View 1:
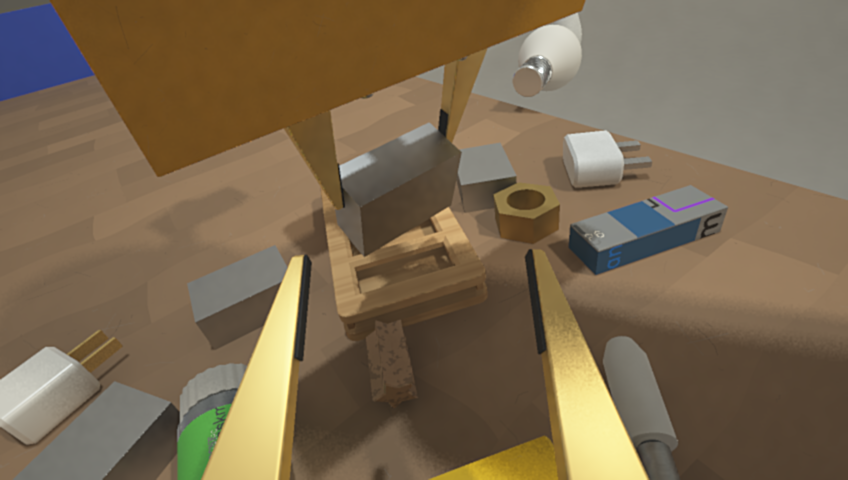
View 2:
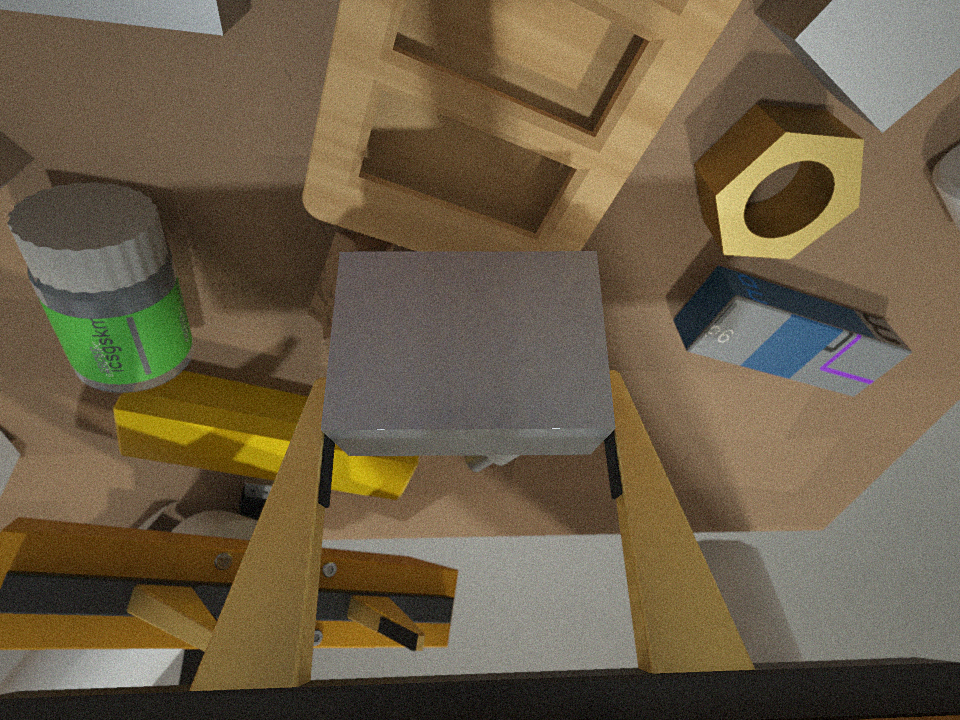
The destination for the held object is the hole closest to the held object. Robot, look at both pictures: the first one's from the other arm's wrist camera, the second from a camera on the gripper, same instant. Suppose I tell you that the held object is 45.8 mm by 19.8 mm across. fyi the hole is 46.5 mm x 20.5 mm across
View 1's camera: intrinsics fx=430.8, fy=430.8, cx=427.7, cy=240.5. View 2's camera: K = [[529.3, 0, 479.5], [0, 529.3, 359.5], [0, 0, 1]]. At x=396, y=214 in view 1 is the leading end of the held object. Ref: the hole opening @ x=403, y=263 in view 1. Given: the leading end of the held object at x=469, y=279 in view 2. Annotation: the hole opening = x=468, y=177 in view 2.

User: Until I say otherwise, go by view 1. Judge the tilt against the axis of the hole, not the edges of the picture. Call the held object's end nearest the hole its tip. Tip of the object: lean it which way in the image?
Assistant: Right

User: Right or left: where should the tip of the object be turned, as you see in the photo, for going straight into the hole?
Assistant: right

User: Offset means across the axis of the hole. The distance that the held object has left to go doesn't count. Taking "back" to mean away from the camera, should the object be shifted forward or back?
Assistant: back

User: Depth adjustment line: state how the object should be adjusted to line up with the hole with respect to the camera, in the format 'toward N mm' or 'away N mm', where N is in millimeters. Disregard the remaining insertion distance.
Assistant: away 5 mm

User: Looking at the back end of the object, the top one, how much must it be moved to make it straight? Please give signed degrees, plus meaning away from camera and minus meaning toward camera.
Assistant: +20.8°

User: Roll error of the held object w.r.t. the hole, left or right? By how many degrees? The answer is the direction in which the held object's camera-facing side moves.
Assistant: Right, 22.7°
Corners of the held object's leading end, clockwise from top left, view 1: x=337, y=224, x=423, y=177, x=451, y=205, x=364, y=257
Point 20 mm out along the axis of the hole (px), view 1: x=394, y=230
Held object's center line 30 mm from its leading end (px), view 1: x=397, y=165
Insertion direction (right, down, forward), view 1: [0.15, 0.78, 0.61]
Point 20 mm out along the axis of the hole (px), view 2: x=469, y=223
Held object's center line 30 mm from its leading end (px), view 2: x=469, y=429
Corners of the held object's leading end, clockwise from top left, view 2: x=339, y=251, x=596, y=251, x=577, y=303, x=362, y=304
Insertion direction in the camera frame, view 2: [-0.03, -0.72, 0.70]
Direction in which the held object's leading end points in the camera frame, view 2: [-0.01, -0.93, 0.37]
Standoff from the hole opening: 31 mm
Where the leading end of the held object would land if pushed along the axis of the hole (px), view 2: x=466, y=199
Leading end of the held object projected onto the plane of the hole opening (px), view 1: x=408, y=269

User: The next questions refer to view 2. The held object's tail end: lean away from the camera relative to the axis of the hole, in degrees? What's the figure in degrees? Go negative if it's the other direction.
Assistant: 22.4

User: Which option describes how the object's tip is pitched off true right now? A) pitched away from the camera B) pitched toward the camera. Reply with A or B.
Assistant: B
